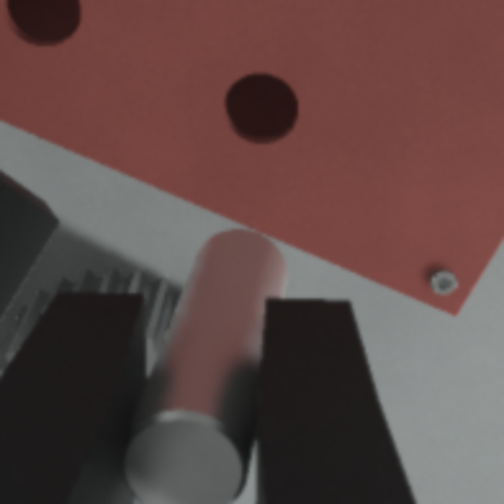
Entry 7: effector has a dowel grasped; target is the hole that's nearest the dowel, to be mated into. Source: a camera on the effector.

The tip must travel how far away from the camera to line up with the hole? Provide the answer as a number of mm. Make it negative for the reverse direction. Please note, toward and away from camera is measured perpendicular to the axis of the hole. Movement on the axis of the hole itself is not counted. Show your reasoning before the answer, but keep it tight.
Tip at (241, 270), hole at (261, 109)
Gap along the axis ≈ 44.5 mm
Pushed straight in, it lands at (262, 136)
Its miss has a component of 26.7 px further from the camera
Scale that way ≈ 6.06 px/mm
Offset = 26.7 / 6.06 = 4.4 mm
Answer: -4.4

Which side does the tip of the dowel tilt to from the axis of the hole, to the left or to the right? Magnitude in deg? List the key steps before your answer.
Tip at (241, 270)
30 mm back along its center line: (202, 404)
If it were straight, that would be at (218, 417)
The difference has a component of 17.9 px to the left
At about 10.58 px/mm, that's 17.9 / 10.58 = 1.7 mm
Its back end leans asin(1.7 / 30) = 3° that way, so its tip points to the right
Answer: Right, 3°

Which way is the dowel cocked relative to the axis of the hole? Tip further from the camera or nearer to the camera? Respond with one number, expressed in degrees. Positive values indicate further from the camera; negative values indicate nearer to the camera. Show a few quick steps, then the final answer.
If it were straight, the dowel would be seen about 28° from end-on
It's seen about 26° from end-on
Its back end leans 28 - 26 = 2° nearer to the camera, so its tip points further from the camera
Answer: 2

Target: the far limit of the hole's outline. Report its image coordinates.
(255, 143)

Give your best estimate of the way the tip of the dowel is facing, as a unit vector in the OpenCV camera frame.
[0.01, -0.38, 0.93]

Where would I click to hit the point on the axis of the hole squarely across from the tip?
(239, 236)
